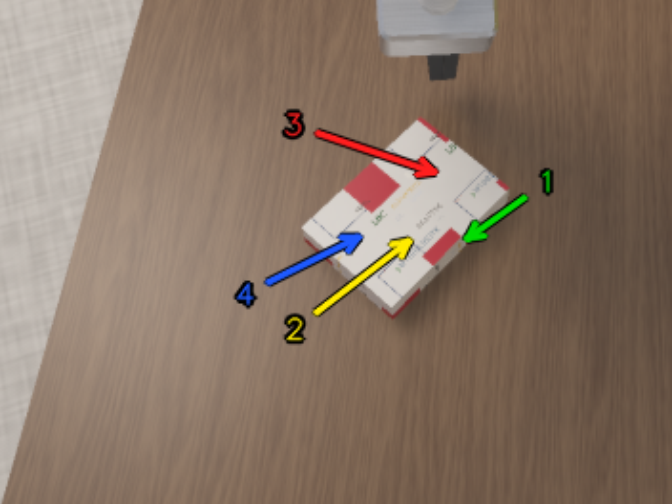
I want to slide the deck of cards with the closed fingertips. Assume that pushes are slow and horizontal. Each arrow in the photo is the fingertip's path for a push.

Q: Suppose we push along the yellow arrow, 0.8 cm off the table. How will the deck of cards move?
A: It slides, and turns counterclockwise by about 15° (seen from above).
